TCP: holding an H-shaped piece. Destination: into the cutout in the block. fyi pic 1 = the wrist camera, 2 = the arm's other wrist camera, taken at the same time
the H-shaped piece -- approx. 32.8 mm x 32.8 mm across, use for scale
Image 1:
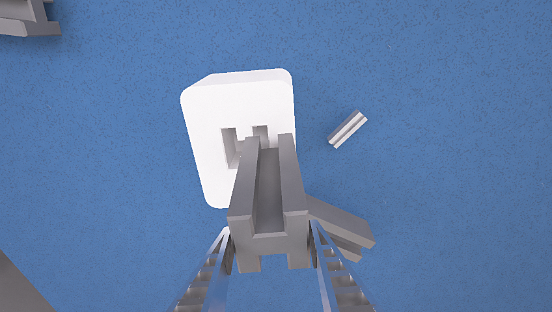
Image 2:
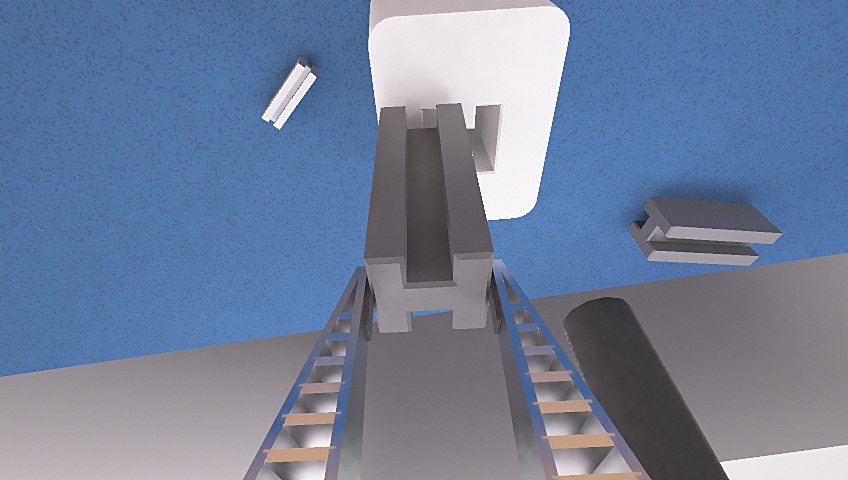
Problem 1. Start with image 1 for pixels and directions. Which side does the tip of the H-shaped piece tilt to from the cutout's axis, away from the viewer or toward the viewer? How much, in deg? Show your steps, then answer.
If it were straight, the H-shaped piece would be seen about 26° from end-on
It's seen about 26° from end-on
Its back end leans 26 - 26 = 0°
So: 0°

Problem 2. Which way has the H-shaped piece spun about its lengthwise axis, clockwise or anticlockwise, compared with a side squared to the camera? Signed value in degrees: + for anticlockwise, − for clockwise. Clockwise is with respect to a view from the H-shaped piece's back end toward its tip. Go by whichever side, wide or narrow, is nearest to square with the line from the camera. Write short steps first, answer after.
Across its tip, its midline runs from (250, 156) to (291, 153)
Square to the camera, that would run from (250, 155) to (291, 155)
So it's rolled about 5° anticlockwise
So: 5
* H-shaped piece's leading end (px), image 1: (270, 155)
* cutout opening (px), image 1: (246, 149)
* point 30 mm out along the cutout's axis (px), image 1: (240, 168)
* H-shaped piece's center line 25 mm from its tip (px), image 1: (271, 172)
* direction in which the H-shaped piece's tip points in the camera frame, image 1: [-0.02, -0.46, 0.89]
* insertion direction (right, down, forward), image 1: [0.04, -0.46, 0.89]
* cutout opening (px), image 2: (461, 143)
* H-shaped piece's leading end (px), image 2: (422, 140)
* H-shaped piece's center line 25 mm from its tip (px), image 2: (424, 172)
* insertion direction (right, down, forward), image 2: [-0.09, -0.69, 0.71]
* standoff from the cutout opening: 2.7 mm
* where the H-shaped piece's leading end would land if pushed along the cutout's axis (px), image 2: (422, 137)
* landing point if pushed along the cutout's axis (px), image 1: (271, 153)
